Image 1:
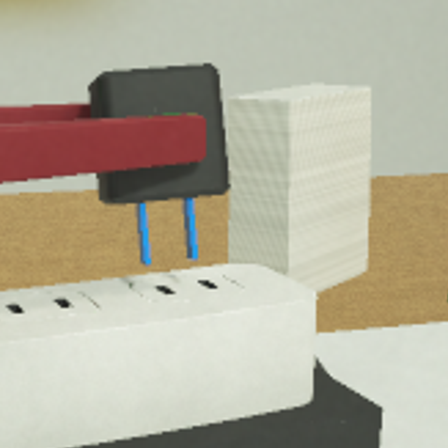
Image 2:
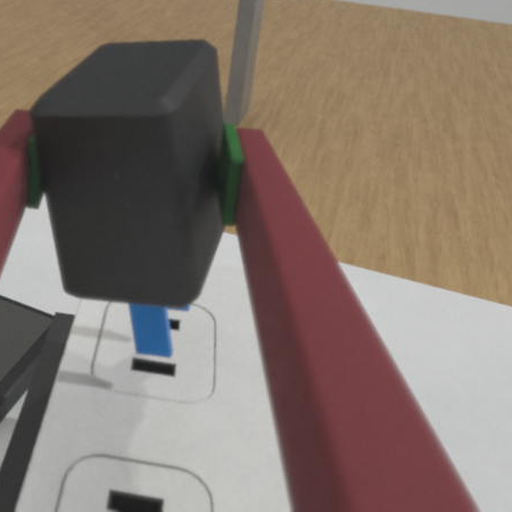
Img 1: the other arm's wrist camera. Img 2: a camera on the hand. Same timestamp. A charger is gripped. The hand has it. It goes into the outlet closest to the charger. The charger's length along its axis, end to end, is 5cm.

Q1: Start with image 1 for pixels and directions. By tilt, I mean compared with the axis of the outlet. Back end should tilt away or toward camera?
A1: toward

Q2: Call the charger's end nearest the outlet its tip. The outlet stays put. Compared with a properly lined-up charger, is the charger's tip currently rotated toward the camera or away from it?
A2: The tip is rotated 11° toward the camera.

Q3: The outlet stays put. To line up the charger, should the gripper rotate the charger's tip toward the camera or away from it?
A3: Rotate the tip 11° away from the camera.

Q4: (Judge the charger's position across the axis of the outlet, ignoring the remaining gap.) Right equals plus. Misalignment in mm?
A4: -4.5 mm

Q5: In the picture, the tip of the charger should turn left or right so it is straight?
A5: left

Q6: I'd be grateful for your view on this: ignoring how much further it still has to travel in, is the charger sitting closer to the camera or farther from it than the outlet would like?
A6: closer
